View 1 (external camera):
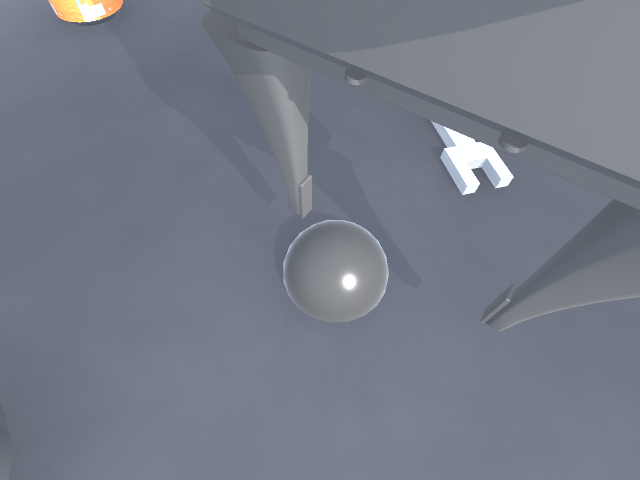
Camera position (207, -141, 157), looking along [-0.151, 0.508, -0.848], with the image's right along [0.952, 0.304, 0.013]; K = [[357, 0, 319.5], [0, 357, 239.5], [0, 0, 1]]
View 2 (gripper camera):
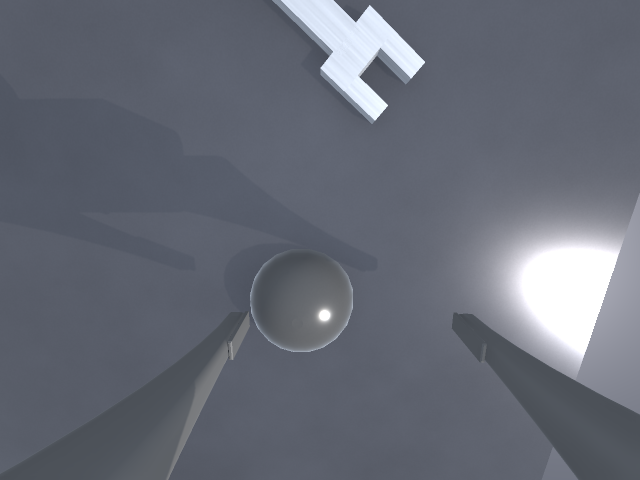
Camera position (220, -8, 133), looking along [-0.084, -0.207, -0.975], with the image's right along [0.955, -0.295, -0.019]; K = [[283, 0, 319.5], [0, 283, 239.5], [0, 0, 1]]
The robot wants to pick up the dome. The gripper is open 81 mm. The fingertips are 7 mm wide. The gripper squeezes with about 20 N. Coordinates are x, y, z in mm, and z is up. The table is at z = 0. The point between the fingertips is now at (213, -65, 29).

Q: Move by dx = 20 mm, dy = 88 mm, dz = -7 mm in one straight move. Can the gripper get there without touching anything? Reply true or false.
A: true

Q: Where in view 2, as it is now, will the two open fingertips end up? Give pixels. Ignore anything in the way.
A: (222, 78) and (450, 76)

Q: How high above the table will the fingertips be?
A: 22 mm

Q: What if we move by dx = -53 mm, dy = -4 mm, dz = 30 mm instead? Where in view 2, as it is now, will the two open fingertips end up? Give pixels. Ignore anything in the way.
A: (74, 420) and (327, 424)
